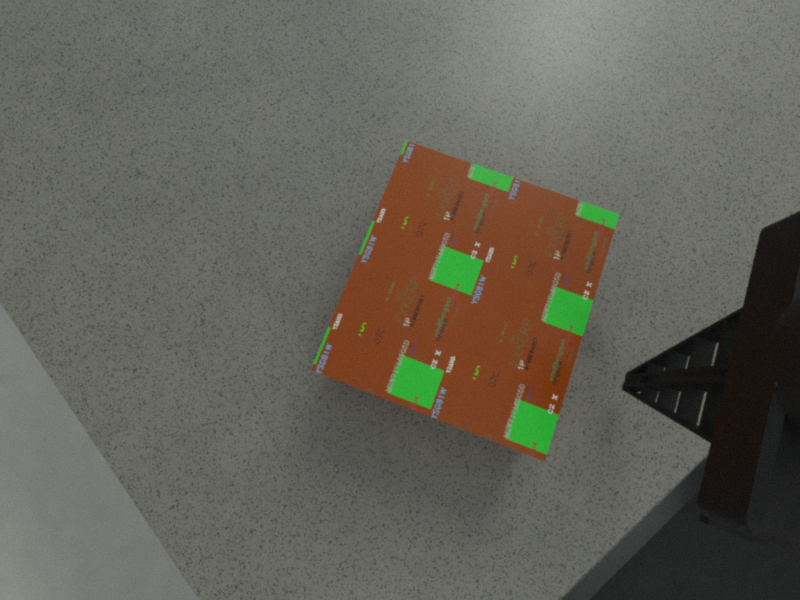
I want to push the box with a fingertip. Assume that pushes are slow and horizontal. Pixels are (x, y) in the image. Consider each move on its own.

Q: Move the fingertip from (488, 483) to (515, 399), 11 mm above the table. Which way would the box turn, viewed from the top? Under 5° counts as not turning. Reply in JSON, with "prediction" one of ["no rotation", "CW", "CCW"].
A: {"prediction": "CCW"}

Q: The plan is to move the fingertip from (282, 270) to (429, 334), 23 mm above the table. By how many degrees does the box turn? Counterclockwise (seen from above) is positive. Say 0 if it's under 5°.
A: 12

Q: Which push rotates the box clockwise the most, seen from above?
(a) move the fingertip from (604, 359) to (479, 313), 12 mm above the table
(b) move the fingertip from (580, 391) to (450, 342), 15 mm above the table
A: (b)

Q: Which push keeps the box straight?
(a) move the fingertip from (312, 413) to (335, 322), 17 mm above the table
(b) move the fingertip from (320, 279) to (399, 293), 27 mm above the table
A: (b)

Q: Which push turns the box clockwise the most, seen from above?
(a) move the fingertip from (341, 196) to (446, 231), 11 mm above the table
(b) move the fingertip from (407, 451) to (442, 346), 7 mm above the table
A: (a)

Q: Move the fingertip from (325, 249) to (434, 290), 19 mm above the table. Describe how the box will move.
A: It slides along with almost no turn.

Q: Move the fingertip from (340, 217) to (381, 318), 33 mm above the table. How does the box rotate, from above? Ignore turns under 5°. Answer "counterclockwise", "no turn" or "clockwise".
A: counterclockwise

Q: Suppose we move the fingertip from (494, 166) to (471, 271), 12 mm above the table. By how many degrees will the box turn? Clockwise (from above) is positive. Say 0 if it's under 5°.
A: 0

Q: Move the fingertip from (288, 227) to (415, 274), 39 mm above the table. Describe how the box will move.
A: It slides along with almost no turn.
